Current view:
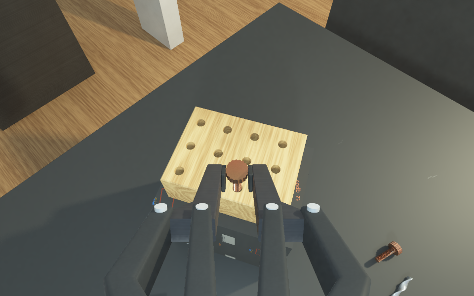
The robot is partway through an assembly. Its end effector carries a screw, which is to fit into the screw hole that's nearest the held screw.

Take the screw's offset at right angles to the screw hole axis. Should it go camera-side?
No.
